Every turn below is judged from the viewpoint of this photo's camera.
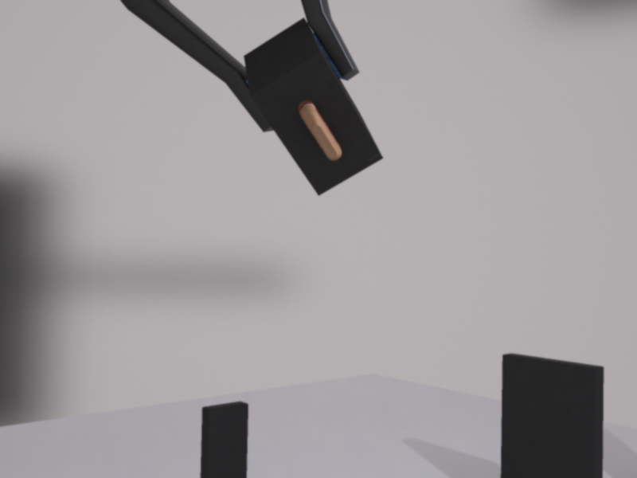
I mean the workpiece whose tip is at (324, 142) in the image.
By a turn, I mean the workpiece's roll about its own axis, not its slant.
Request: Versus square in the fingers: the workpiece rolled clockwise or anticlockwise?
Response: clockwise
